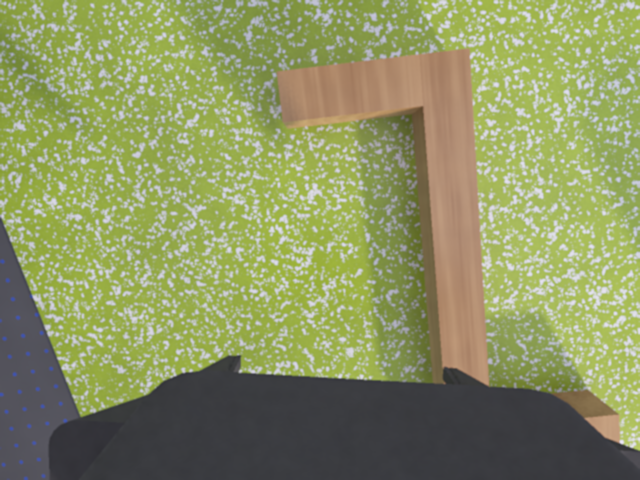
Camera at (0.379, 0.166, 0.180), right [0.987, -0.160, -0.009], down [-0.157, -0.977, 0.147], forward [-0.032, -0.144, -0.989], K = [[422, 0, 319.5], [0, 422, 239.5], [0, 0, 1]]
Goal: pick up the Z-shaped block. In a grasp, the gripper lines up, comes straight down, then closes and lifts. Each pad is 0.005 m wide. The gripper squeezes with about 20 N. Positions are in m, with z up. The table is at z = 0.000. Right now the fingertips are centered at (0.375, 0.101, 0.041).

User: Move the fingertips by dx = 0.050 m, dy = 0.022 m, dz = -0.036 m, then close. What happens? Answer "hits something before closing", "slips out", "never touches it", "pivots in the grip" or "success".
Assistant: success
